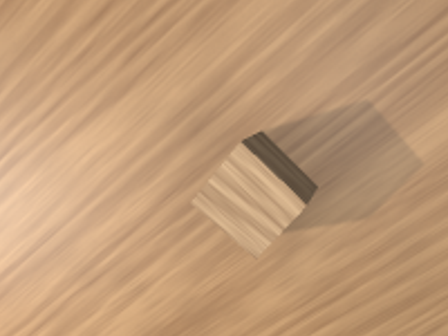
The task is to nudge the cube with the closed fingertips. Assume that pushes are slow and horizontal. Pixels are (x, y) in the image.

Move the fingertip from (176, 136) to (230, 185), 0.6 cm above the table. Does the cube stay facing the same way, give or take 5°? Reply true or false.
false
